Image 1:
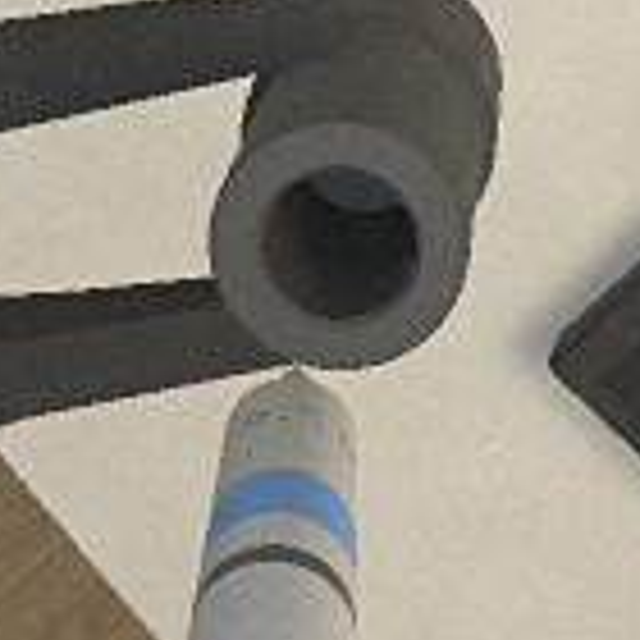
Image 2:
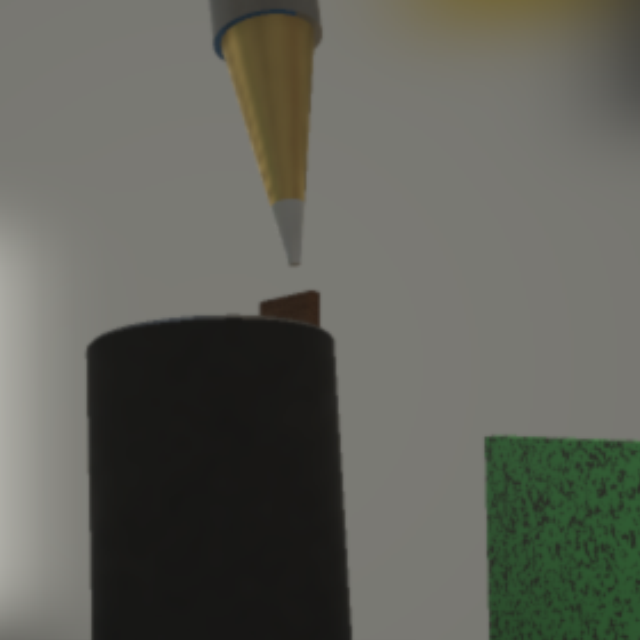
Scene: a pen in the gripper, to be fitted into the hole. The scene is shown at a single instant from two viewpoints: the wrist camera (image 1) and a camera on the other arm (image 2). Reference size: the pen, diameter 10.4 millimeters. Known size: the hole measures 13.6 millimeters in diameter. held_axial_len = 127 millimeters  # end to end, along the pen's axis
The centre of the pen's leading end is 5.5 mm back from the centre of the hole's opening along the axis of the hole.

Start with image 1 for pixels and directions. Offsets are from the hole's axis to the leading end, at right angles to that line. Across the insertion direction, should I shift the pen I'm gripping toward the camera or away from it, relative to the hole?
I should shift it toward the camera.
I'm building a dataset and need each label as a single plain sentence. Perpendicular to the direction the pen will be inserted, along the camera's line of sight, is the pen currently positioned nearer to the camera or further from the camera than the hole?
It is positioned further from the camera.
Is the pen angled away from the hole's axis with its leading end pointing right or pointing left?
left
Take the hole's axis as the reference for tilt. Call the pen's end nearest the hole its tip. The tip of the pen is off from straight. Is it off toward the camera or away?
away
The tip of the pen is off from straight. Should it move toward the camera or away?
toward
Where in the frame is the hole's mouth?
(337, 247)
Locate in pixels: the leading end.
(296, 371)
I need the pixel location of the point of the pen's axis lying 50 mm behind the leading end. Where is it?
(280, 545)
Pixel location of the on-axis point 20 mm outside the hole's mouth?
(318, 317)
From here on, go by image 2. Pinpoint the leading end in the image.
(294, 264)
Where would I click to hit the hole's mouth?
(210, 344)
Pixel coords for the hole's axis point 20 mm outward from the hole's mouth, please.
(202, 141)
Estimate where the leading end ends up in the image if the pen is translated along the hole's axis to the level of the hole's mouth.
(298, 324)
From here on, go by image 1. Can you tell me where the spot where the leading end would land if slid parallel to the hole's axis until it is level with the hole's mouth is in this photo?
(302, 351)
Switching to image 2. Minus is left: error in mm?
8 mm
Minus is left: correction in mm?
-8 mm
